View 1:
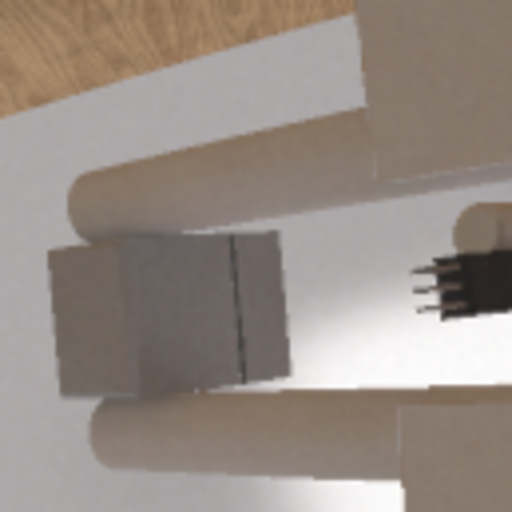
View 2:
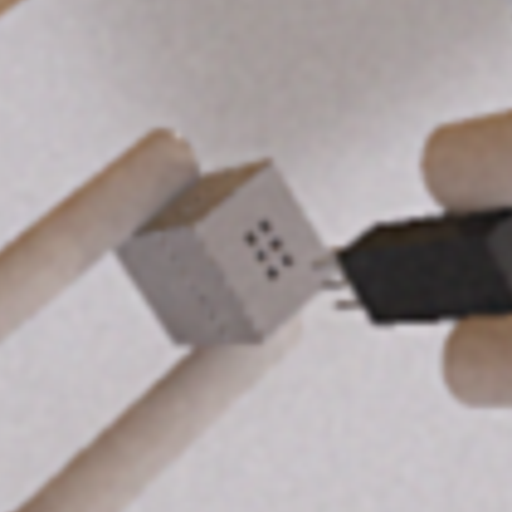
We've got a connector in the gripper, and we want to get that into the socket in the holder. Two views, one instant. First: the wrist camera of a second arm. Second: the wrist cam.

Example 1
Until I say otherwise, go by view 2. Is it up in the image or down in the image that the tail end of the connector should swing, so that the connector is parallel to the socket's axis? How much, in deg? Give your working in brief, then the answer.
Tip at [333, 279]
20 mm back along its center line: [452, 266]
If it were straight, that would be at [452, 266]
The difference has a component of 0.0 px down in the image
At about 10.62 px/mm, that's 0.0 / 10.62 = 0.0 mm
Its tail end leans asin(0.0 / 20) = 0° that way
So: 0°
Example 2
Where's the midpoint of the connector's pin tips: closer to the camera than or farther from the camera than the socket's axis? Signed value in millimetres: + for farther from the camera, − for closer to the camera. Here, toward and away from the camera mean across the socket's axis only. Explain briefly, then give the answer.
View 2: tip at [333, 279], socket at [269, 249]
View 1: tip at [423, 289], socket at [245, 307]
Let g be the gap along the axis, d the offset away from view 2's camera, and s the offset downward in view 2
s ≈ 4.2 mm
In view 2 it looks 6.3 mm out along the axis: 0.53 g + 0.85 d - 0.02 s = 6.3
In view 1 it looks 23.6 mm out along the axis: 0.72 g - 0.6 d + 0.34 s = 23.6
Solving: g = 24.4 mm, d = -7.7 mm
So: -7.7
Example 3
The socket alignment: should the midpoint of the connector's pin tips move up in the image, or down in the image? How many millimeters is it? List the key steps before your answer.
Tip at [333, 279], socket at [269, 249]
Gap along the axis ≈ 24.2 mm
Pushed straight in, it lands at [219, 291]
Its miss has a component of 35.1 px down in the image
Scale that way ≈ 8.38 px/mm
Offset = 35.1 / 8.38 = 4.2 mm
So: 4.2 mm up
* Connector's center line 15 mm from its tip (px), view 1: [487, 284]
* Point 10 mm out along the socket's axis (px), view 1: [301, 302]
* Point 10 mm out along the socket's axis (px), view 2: [314, 243]
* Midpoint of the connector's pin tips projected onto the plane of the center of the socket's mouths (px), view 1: [296, 301]
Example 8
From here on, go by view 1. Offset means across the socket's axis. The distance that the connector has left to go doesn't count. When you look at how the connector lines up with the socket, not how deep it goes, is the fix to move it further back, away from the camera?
Yes
